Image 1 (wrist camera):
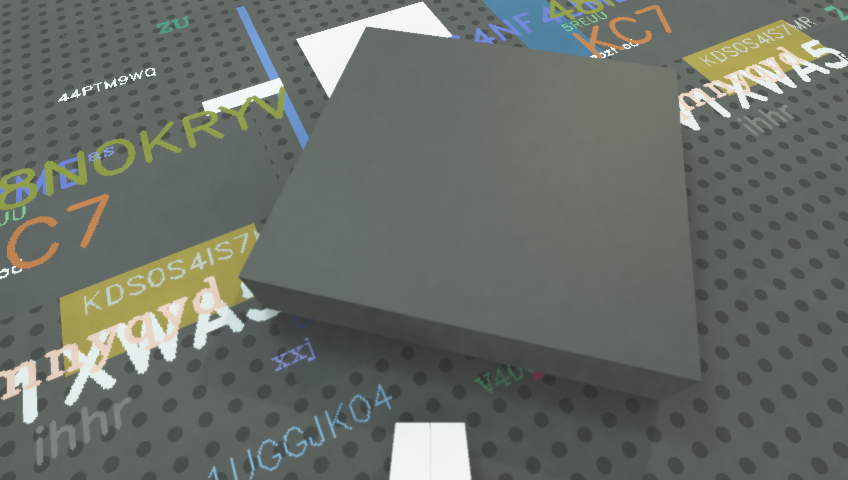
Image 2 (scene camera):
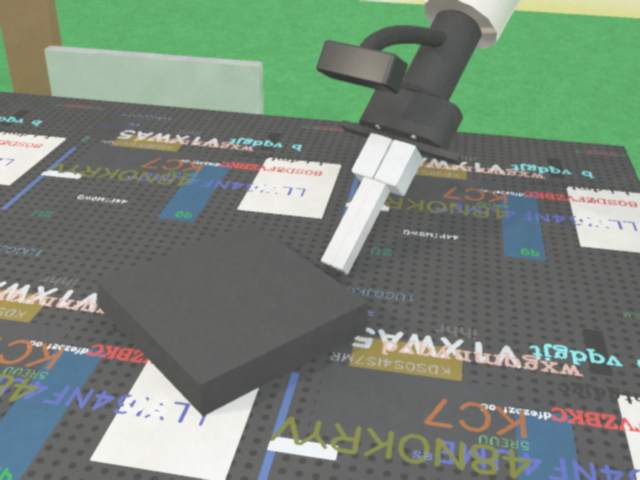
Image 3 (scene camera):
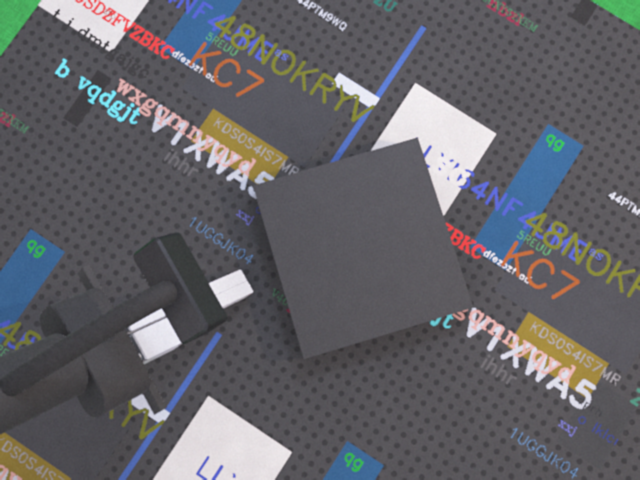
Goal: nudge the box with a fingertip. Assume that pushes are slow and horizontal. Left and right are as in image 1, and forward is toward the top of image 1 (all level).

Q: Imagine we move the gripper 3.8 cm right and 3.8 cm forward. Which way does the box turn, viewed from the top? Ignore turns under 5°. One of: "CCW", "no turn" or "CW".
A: CCW

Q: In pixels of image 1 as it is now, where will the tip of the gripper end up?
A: [537, 319]

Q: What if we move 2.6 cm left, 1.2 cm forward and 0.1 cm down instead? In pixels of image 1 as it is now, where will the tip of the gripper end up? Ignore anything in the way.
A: [348, 398]

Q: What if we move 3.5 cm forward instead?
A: [429, 328]
